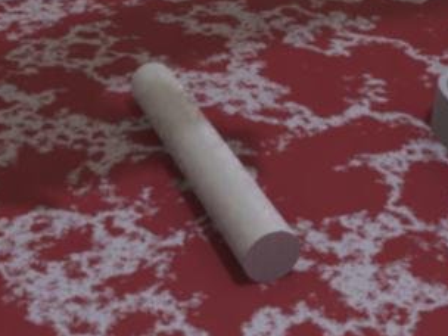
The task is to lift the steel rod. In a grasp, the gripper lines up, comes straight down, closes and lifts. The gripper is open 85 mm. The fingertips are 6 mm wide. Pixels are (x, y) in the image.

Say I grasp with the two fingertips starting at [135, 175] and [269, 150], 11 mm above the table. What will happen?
It's held firmly, and lifts cleanly.
